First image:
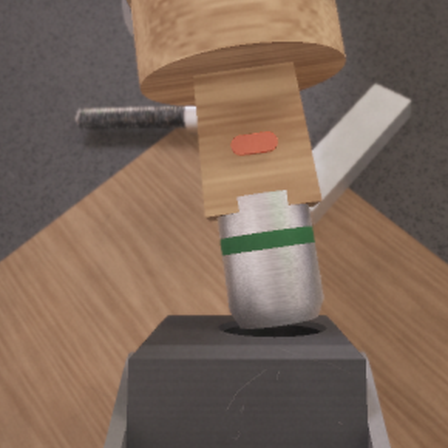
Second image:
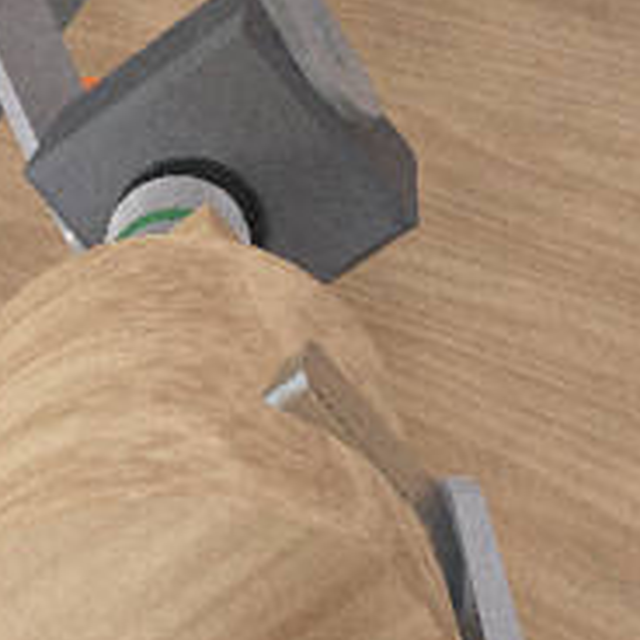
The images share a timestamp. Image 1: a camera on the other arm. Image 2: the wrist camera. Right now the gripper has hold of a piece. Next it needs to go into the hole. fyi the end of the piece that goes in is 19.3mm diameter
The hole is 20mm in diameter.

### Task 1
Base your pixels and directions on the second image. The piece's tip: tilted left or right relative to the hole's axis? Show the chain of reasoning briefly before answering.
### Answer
Tip at (178, 234)
50 mm back along its center line: (175, 437)
If it were straight, that would be at (106, 457)
The difference has a component of 59.4 px right
At about 9.86 px/mm, that's 59.4 / 9.86 = 6.0 mm
Its tail end leans asin(6.0 / 50) = 7° that way, so its tip points left
So: left
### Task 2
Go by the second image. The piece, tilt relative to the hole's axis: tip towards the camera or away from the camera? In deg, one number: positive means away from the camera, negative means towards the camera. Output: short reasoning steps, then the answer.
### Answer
If it were straight, the piece would be seen about 28° from end-on
It's seen about 24° from end-on
Its tail end leans 28 - 24 = 4° towards the camera, so its tip points away from the camera
So: 4
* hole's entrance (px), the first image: (272, 327)
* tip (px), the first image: (279, 321)
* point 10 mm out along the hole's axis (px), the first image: (271, 276)
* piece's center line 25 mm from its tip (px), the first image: (261, 198)
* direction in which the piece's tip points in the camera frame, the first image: [0.14, 0.97, -0.21]
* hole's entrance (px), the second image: (192, 230)
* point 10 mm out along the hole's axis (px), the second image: (182, 265)
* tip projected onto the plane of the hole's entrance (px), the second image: (179, 229)
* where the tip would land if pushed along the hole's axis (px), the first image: (279, 328)
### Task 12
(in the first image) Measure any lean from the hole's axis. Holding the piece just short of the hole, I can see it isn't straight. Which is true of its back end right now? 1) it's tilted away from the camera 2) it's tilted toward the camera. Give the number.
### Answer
1
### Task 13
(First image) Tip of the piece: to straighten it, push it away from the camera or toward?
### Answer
Away
